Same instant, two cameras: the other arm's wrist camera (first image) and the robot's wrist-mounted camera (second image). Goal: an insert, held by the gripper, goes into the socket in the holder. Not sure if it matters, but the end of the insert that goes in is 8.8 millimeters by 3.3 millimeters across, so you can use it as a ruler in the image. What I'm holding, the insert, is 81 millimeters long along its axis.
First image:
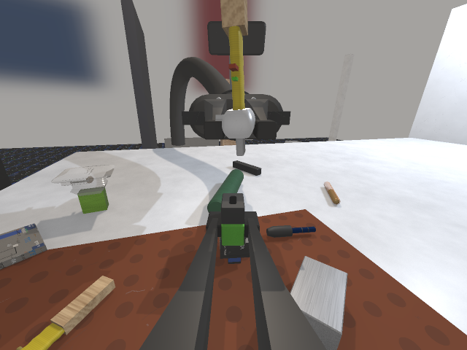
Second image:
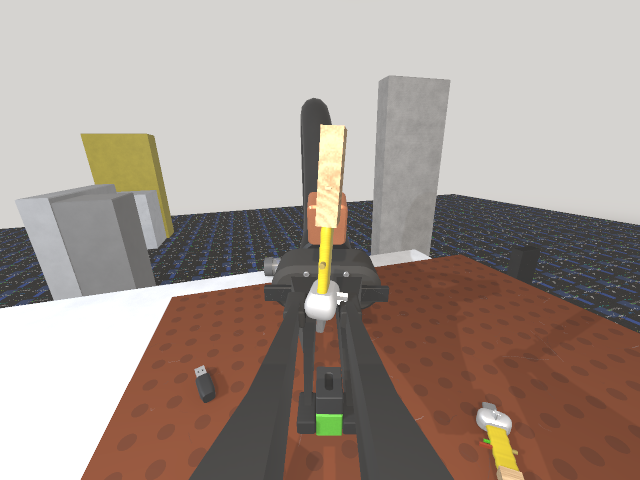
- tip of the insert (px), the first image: (241, 153)
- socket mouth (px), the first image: (232, 199)
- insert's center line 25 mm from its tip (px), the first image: (238, 94)
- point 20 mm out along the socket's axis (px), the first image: (232, 163)
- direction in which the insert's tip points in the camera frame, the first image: [0.06, 0.93, 0.36]
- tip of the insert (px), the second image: (320, 326)
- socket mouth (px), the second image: (329, 381)
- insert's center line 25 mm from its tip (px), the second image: (324, 274)
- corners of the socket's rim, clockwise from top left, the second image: (325, 372), (332, 372), (333, 389), (325, 389)
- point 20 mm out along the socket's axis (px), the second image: (329, 345)
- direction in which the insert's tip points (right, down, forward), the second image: [-0.06, 0.96, 0.29]
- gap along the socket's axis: 26 mm
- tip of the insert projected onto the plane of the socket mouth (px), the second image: (320, 373)
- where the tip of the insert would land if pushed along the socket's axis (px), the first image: (240, 203)
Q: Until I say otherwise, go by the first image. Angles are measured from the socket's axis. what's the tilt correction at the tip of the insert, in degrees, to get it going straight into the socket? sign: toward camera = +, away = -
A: +2°
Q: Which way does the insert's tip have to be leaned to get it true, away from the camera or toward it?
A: Toward
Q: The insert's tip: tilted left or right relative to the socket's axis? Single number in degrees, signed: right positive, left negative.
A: 3
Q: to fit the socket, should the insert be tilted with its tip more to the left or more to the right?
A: left
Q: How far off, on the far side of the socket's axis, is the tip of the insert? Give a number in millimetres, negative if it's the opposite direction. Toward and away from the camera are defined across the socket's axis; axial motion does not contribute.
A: -4
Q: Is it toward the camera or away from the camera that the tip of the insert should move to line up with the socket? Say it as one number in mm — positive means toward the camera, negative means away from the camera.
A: -4
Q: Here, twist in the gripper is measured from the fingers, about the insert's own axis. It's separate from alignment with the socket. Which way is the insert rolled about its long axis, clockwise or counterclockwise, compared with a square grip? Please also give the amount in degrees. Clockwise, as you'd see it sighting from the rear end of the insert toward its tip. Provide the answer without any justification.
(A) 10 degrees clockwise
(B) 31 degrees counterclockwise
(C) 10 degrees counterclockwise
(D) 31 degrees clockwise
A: A
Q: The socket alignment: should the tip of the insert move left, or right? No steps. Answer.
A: left
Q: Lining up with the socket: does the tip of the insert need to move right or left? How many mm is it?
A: 4 mm left
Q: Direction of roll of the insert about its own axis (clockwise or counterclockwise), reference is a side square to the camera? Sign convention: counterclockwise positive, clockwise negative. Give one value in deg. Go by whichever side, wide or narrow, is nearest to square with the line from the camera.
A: -8
